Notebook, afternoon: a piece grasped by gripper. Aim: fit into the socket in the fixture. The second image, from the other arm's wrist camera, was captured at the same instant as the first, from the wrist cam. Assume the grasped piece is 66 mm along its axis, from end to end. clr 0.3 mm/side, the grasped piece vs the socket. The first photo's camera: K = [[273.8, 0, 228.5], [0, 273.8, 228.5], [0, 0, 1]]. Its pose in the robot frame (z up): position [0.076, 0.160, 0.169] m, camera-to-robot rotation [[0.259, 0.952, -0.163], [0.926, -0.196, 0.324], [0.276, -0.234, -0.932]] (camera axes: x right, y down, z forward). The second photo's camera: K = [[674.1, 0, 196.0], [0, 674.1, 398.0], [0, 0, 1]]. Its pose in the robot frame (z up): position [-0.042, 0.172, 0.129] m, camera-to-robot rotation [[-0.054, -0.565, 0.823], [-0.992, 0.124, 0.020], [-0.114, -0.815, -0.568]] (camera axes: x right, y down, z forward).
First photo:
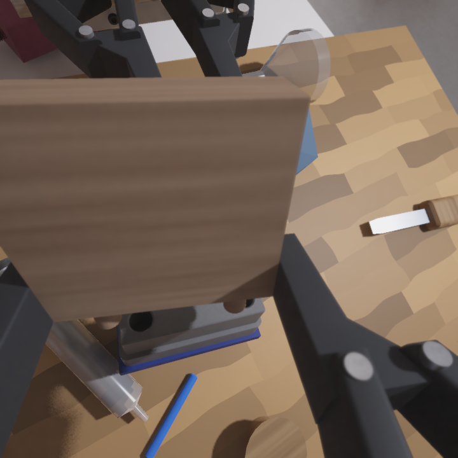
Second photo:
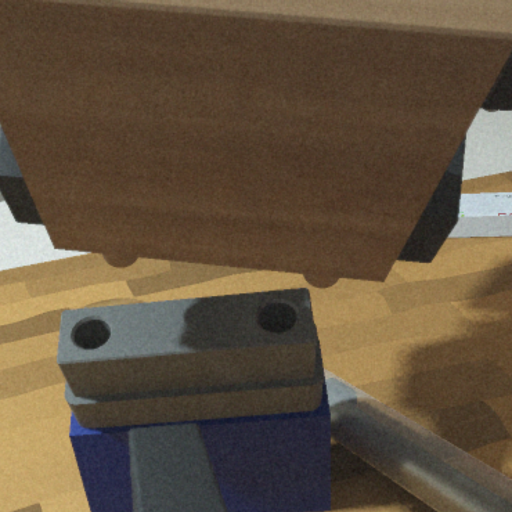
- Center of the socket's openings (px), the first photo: (195, 307)
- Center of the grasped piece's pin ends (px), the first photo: (173, 312)
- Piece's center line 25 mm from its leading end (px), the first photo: (163, 257)
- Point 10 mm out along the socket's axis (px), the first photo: (197, 297)
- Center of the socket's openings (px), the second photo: (183, 324)
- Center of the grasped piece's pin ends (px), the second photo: (220, 262)
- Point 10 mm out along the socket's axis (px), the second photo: (177, 293)
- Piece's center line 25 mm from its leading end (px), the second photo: (223, 188)
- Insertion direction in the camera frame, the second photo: [0.11, 0.52, 0.84]
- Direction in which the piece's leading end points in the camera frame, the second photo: [0.02, 0.29, 0.96]
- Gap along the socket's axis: 12.9 mm
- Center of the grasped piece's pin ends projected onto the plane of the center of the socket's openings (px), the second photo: (225, 304)
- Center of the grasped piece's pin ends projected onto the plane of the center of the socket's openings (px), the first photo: (173, 324)
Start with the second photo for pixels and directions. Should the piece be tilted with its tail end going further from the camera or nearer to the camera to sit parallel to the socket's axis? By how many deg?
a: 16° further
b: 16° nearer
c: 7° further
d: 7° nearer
a
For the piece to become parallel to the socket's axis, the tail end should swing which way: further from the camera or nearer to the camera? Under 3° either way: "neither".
Further
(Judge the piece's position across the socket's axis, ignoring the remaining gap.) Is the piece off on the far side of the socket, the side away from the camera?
Yes
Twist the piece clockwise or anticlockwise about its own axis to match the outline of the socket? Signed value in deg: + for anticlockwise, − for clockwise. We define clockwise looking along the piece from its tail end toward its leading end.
9
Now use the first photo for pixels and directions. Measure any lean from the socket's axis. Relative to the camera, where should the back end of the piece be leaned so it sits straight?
Toward the camera
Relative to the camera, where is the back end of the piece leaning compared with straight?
Away from the camera
